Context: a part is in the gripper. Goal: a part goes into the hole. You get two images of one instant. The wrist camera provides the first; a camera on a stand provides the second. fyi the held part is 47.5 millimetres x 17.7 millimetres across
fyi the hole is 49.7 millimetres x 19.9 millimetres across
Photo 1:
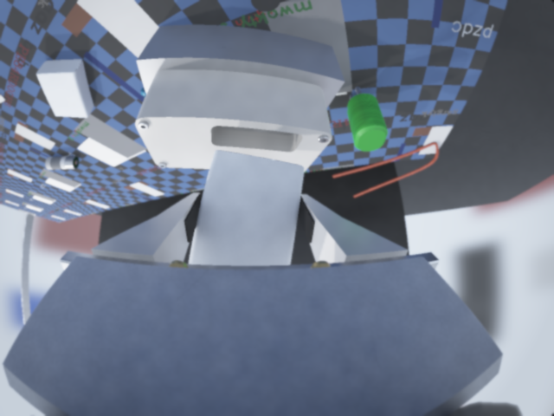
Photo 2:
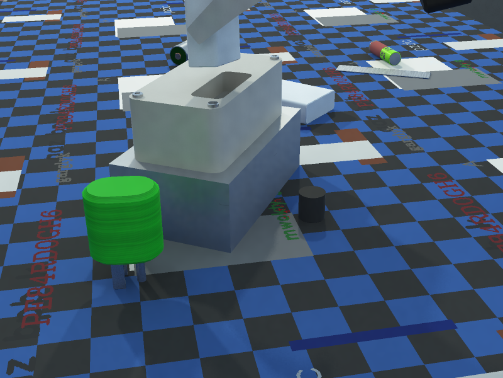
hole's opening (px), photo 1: (256, 139)
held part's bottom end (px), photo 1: (258, 163)
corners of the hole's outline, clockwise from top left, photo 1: (210, 125), (305, 135), (293, 152), (211, 145)
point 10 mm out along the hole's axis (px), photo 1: (255, 155)
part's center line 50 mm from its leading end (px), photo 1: (240, 257)
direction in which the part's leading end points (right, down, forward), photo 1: [0.16, -0.96, 0.21]
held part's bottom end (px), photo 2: (215, 62)
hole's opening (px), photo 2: (222, 84)
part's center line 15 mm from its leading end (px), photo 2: (214, 36)
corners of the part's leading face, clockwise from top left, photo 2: (188, 67), (214, 59), (240, 58), (217, 67)
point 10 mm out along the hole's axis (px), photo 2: (222, 67)
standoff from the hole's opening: 13.1 mm
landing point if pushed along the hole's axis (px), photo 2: (216, 84)
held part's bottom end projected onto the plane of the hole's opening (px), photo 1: (259, 142)

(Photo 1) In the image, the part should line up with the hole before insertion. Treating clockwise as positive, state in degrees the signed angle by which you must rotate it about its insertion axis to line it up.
+7°

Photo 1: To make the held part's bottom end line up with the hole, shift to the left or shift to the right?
left

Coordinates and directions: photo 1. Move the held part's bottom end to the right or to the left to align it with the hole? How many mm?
left, 1.6 mm

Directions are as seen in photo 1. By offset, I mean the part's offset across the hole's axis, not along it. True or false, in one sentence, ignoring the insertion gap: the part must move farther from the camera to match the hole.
False, it must not move farther from the camera.

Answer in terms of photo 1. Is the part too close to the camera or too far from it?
Too far

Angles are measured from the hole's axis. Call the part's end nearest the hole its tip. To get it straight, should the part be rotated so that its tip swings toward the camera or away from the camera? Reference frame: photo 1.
Away from the camera

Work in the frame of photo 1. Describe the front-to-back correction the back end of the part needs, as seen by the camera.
Leaning toward the camera
